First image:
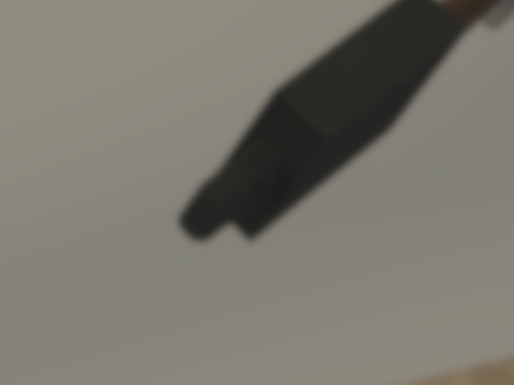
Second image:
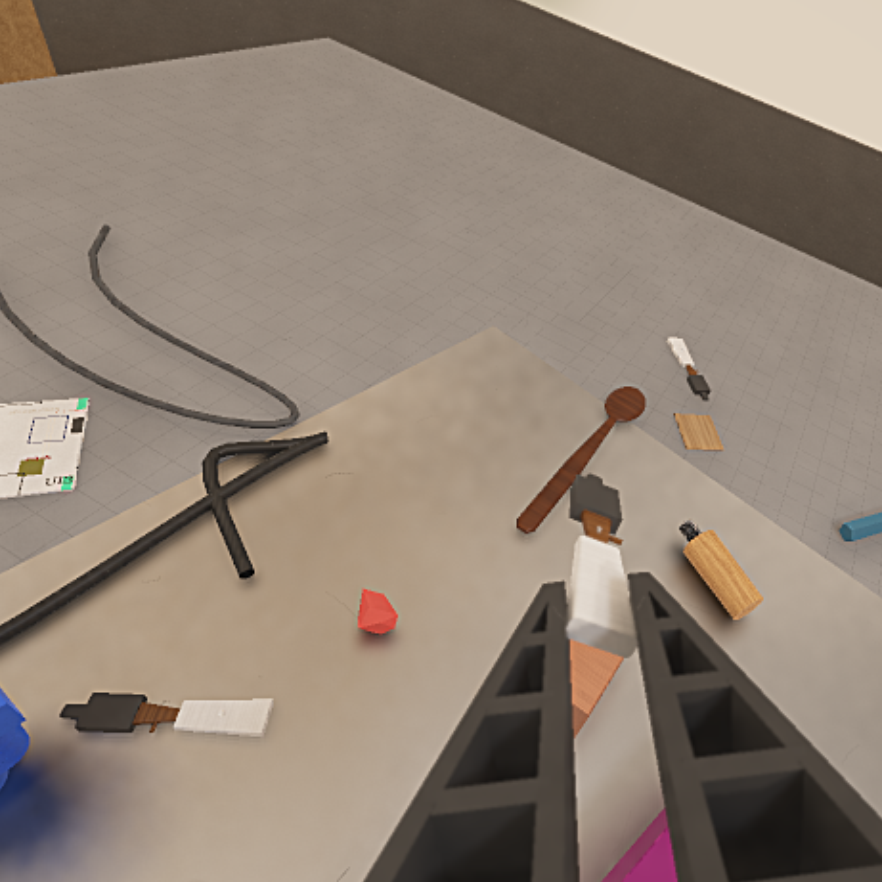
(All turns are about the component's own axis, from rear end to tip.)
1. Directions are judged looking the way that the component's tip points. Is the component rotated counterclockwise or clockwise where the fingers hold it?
clockwise
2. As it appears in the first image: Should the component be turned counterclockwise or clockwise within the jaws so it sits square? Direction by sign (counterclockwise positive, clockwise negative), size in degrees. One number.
-29
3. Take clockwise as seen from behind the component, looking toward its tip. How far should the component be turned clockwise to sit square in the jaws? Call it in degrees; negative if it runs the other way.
-29
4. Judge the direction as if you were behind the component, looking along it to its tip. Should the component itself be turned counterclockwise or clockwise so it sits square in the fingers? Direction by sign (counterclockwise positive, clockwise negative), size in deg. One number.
29
